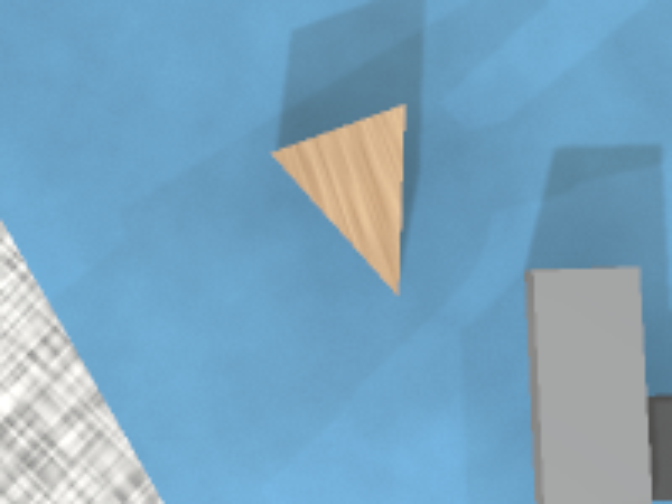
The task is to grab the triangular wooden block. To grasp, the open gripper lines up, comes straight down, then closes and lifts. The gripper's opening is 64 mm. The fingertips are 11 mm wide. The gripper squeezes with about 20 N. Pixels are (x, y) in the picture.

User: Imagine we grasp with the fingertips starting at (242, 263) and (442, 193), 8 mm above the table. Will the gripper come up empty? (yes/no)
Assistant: no
